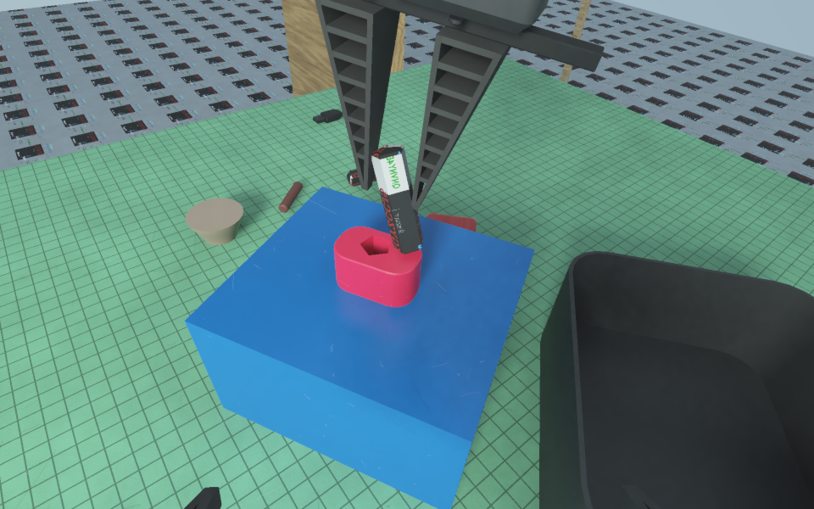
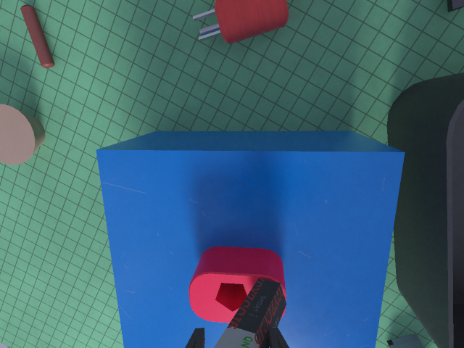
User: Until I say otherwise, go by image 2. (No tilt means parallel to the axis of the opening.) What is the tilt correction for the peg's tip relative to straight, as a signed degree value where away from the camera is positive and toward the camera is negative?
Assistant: -3°
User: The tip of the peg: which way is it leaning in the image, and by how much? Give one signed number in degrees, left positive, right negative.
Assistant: -17°
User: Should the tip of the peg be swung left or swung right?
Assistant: It should be swung left.
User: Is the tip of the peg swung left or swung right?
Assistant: It's swung right.
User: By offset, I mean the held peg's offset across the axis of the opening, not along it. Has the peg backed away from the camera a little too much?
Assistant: No
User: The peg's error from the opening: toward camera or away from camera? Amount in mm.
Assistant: Toward camera, 6 mm.
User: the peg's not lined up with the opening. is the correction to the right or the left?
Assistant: to the left
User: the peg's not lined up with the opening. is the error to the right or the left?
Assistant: to the right
